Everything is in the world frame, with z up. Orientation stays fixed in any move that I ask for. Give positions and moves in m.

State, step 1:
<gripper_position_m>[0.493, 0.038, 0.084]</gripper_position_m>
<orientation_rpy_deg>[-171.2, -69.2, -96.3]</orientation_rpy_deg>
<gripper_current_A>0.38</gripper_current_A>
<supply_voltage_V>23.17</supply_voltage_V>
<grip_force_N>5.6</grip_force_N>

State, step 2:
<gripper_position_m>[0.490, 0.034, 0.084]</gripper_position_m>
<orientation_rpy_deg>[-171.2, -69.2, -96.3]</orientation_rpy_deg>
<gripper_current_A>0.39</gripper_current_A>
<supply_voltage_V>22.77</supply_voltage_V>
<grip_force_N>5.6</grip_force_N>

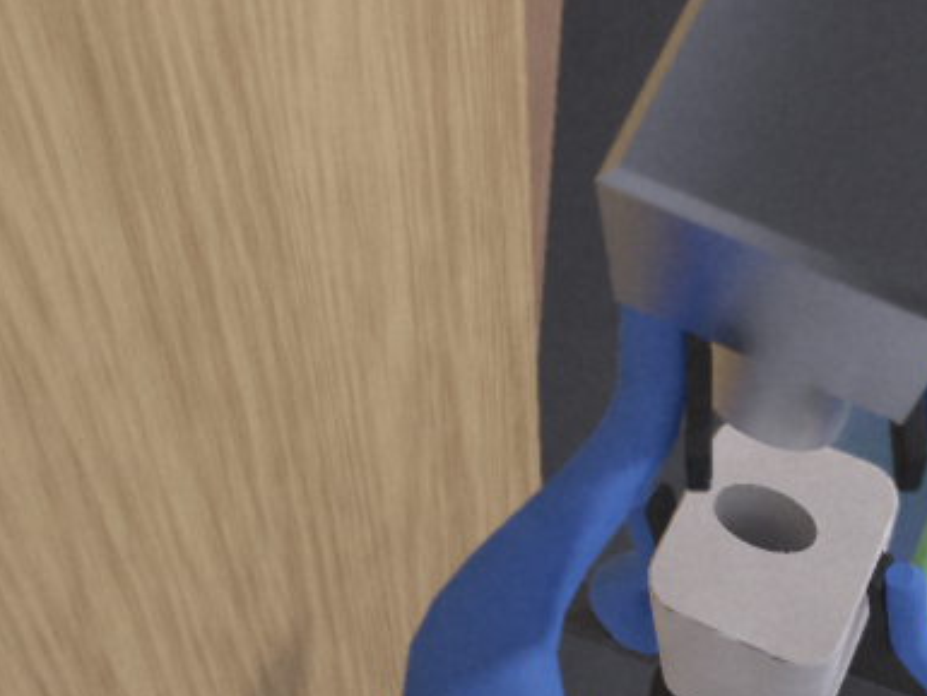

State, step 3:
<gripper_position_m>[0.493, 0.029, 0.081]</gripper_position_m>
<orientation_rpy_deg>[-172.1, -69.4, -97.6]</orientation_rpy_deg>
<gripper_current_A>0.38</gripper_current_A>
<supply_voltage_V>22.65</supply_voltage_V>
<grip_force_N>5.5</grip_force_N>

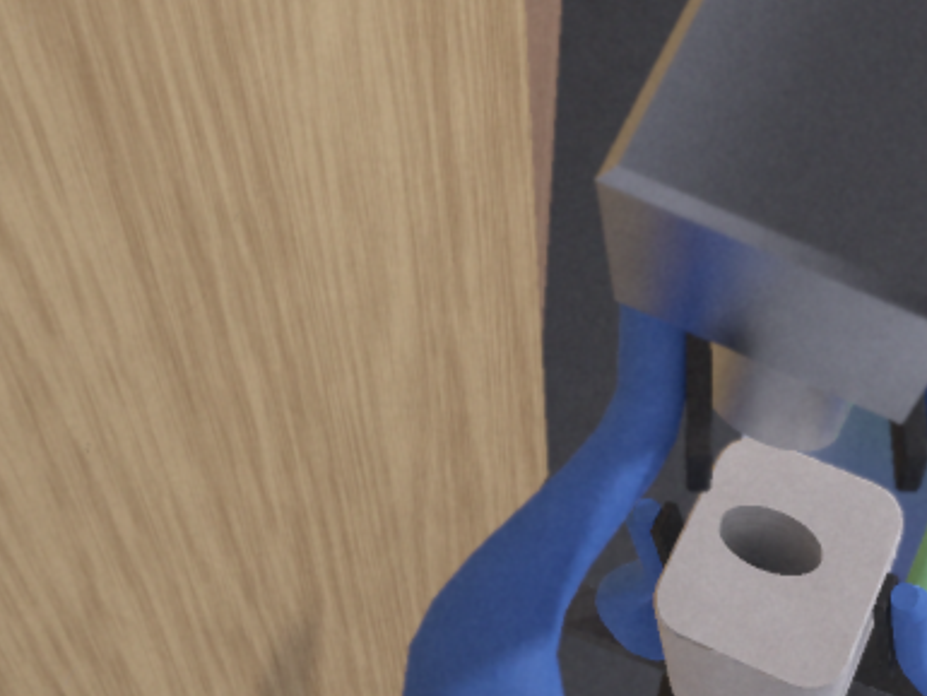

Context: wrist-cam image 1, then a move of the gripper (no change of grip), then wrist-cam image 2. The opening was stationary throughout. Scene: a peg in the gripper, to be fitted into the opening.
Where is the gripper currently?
[0.493, 0.029, 0.081]
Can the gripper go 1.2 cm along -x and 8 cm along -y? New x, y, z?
[0.481, -0.051, 0.081]
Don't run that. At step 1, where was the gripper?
[0.493, 0.038, 0.084]
